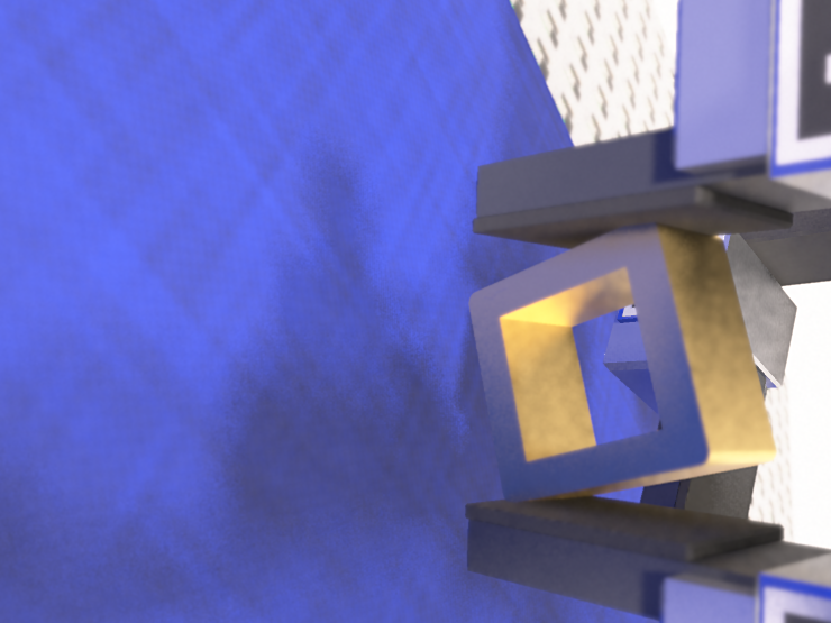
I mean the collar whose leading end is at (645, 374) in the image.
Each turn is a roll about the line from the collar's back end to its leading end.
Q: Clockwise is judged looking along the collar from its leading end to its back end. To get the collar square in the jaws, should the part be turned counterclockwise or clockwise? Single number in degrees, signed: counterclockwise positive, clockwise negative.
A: +16.5
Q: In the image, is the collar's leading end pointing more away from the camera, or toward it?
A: Away
